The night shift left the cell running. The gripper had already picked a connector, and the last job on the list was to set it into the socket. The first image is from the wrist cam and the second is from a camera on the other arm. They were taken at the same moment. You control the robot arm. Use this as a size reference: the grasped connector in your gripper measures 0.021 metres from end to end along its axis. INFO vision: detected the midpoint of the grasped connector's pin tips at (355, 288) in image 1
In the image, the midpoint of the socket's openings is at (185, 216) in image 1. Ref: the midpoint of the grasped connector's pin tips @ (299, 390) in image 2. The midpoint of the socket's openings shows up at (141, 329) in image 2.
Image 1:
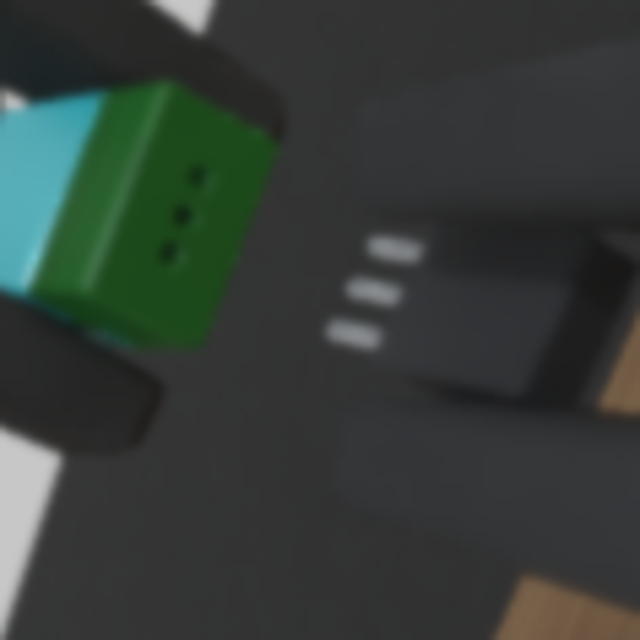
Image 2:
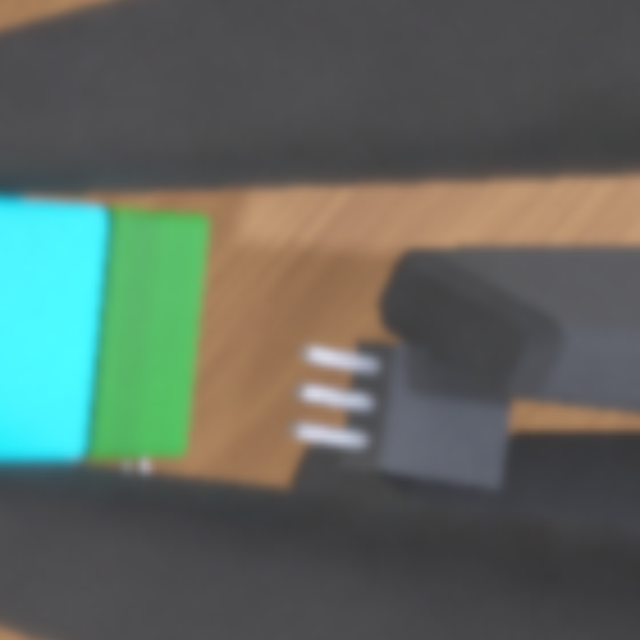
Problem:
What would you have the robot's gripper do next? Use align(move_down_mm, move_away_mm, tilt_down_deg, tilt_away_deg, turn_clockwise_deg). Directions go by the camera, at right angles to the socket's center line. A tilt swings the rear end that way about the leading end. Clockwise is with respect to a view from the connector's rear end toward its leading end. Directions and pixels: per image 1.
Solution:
align(-4.5, -0.4, -6, 3, -2)

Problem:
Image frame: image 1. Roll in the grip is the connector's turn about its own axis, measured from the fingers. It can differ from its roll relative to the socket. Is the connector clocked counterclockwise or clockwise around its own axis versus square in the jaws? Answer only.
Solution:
clockwise

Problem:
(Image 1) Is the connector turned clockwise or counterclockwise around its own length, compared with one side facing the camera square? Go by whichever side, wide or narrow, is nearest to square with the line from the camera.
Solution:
clockwise
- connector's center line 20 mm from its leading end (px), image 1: (571, 328)
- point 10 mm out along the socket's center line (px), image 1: (271, 211)
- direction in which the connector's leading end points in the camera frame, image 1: [-0.41, -0.12, 0.90]
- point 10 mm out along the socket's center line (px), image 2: (253, 333)
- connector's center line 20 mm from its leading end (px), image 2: (481, 424)
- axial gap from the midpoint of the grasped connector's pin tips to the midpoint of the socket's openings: 17.9 mm
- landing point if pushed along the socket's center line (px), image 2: (106, 388)
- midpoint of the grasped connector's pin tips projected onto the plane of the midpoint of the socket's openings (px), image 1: (194, 290)
